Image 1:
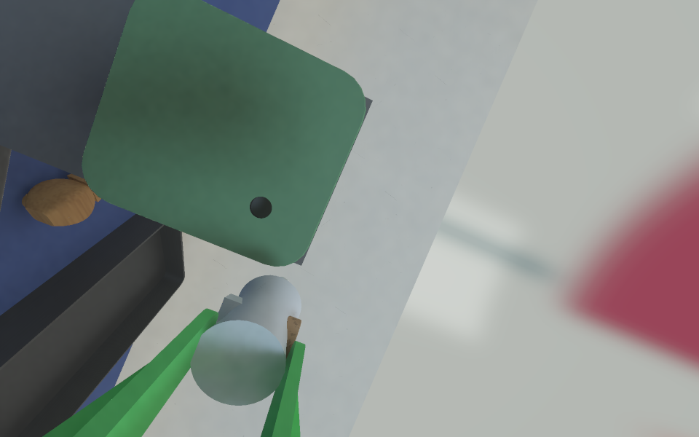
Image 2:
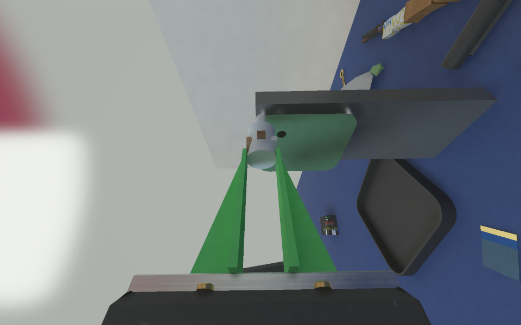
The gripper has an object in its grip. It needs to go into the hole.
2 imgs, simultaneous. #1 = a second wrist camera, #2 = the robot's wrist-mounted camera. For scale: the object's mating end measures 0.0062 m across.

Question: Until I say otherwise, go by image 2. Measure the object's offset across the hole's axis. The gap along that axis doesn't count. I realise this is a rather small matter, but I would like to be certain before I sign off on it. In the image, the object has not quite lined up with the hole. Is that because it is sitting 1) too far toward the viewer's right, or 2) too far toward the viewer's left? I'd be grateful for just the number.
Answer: 2
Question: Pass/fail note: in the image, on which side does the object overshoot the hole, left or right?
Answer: Left
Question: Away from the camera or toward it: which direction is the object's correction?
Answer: Away from the camera.
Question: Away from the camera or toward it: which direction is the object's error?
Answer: Toward the camera.
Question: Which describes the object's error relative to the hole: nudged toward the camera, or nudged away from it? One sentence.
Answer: It's nudged toward the camera.
